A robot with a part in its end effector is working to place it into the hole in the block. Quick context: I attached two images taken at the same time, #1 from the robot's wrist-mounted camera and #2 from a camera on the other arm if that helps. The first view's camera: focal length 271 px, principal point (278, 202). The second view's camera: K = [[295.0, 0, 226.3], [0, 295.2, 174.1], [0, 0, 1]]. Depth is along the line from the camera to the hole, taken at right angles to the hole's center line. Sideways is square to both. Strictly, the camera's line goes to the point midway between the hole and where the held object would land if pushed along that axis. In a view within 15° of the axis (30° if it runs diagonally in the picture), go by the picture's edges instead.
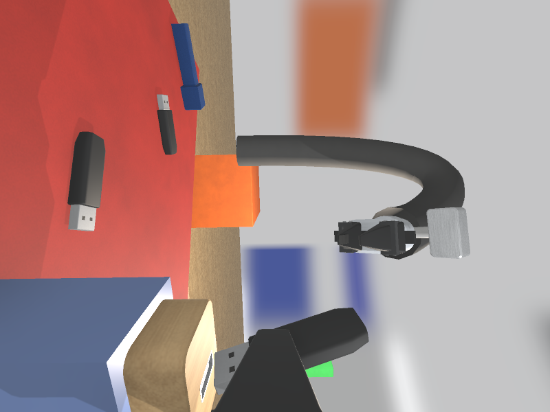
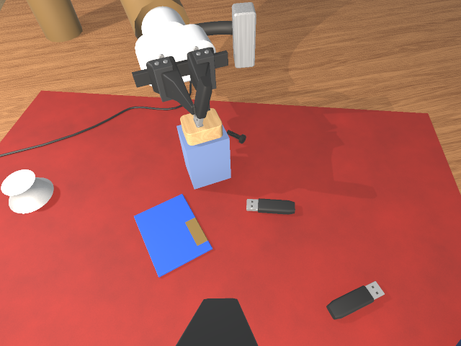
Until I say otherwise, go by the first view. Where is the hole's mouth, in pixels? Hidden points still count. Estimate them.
(207, 374)
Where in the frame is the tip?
(216, 372)
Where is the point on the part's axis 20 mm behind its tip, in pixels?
(276, 352)
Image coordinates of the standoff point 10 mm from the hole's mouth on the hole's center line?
(239, 374)
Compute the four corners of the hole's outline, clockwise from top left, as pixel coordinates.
(211, 352), (212, 364), (202, 400), (200, 387)
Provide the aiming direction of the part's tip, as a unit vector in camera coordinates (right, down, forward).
[-0.96, 0.26, -0.12]
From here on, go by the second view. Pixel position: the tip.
(197, 121)
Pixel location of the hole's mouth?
(198, 122)
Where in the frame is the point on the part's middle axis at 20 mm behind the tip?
(200, 106)
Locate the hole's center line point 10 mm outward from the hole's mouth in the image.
(197, 114)
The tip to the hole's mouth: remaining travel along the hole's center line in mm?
2 mm
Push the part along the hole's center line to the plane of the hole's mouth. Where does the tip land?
(197, 123)
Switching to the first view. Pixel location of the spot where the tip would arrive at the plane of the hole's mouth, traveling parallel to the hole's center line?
(208, 372)
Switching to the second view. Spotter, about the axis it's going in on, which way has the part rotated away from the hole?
Counterclockwise
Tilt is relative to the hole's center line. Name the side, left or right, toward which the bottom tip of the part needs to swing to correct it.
right
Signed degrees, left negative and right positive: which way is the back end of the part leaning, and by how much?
+13°
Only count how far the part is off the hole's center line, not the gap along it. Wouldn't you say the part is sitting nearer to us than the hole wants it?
Yes
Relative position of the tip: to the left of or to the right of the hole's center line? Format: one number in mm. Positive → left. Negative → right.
1
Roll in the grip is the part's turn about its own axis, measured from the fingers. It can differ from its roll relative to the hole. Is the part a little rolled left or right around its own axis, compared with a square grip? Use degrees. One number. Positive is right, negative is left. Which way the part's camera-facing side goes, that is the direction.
3
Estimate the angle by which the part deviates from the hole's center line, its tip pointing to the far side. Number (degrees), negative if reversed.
9
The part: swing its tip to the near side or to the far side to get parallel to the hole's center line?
Near side
